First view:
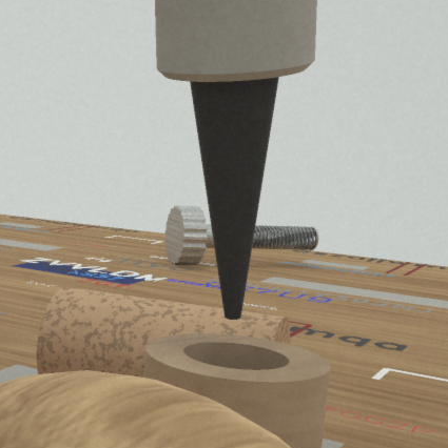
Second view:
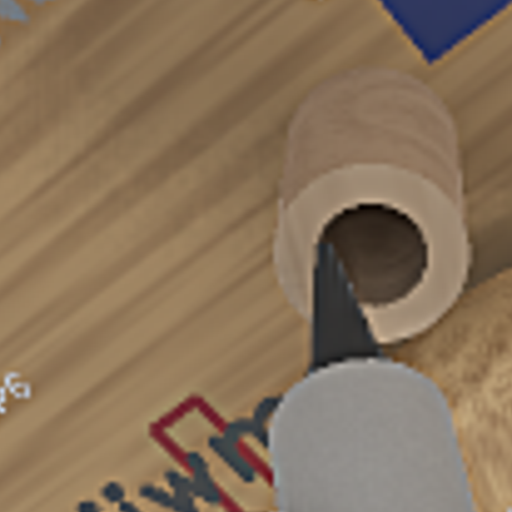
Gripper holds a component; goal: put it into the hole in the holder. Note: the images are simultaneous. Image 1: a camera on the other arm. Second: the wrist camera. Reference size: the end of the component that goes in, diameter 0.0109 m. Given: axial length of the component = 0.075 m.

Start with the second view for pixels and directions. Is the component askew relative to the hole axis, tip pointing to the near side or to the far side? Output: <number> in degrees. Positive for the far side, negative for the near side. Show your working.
Tip at [324, 251]
30 mm back along its center line: [355, 409]
If it were straight, that would be at [316, 370]
The difference has a component of 40.4 px to the far side
At about 8.55 px/mm, that's 40.4 / 8.55 = 4.7 mm
Its tail end leans asin(4.7 / 30) = 9° that way, so its tip points to the near side
Answer: -9

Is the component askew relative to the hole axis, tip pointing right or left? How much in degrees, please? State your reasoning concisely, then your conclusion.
Tip at [324, 251]
30 mm back along its center line: [355, 409]
If it were straight, that would be at [316, 370]
The difference has a component of 40.0 px right
At about 9.71 px/mm, that's 40.0 / 9.71 = 4.1 mm
Its tail end leans asin(4.1 / 30) = 8° that way, so its tip points left
Answer: 8 deg left

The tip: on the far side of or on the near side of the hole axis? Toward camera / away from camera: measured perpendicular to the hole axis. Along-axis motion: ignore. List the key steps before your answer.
The second view: tip at [324, 251], hole at [371, 256]
The first view: tip at [232, 316], hole at [235, 355]
Let g be the gap along the axis, d the offset away from the second view's camera, and s the offset to the right in the second view
s ≈ -5.6 mm
In the second view it looks -0.5 mm out along the axis: 0.41 g + 0.91 d + 0.03 s = -0.5
In the first view it looks 5.2 mm out along the axis: 0.97 g - 0.12 d - 0.22 s = 5.2
Solving: g = 3.8 mm, d = -2.1 mm
Answer: Near side
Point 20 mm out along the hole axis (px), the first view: [249, 202]
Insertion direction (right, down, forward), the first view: [-0.04, 0.98, 0.17]
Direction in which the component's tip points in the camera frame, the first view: [0.08, 0.94, 0.34]
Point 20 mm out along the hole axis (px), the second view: [371, 330]
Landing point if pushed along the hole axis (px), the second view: [325, 237]
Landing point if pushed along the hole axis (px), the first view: [230, 344]

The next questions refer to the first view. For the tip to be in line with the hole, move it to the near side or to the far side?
Near side

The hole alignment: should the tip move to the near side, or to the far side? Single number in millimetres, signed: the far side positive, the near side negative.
-5.9
